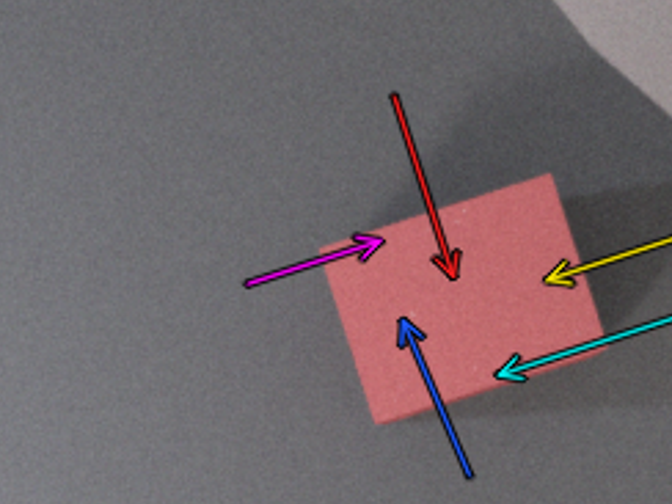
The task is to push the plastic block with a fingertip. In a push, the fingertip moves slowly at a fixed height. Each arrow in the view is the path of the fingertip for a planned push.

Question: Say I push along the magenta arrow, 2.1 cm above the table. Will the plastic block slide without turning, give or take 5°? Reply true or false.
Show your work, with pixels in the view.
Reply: The push goes from (247, 284) to (380, 241).
In the view, it goes mostly right.
The center of mass is at (463, 305).
The push's line passes above the center of mass.
Pushing right, above the center of mass, turns it clockwise.
Answer: false
